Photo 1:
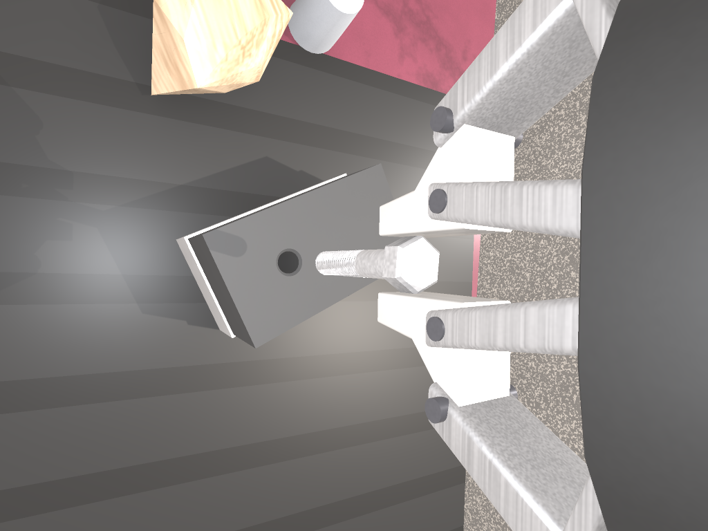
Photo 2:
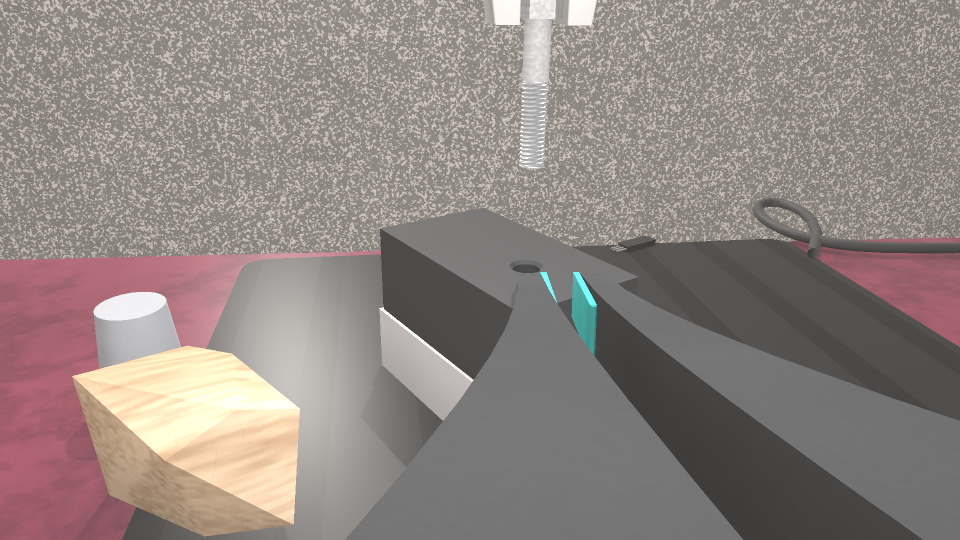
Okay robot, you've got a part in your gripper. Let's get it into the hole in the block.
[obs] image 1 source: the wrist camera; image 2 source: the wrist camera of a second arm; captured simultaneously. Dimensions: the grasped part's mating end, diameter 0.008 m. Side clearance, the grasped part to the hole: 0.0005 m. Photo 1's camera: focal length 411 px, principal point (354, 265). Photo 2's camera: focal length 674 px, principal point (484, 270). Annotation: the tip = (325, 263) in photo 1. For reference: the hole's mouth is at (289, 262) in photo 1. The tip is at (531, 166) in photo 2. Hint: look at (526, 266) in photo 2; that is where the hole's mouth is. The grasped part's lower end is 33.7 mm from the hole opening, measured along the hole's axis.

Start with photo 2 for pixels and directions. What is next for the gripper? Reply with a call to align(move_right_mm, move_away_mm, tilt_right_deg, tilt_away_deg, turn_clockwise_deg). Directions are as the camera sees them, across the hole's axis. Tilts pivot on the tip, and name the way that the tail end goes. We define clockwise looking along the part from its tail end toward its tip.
align(-0.1, 0.4, 0, 0, 0)
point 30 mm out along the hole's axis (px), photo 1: (321, 263)
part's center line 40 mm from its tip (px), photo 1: (397, 264)
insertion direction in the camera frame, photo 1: [-0.51, -0.01, 0.86]
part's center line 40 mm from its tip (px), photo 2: (537, 28)
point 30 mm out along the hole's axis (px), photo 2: (530, 177)
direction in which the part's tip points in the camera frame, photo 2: [-0.02, 0.92, 0.39]
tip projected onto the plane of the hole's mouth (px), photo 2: (526, 267)
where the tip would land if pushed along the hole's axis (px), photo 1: (288, 262)
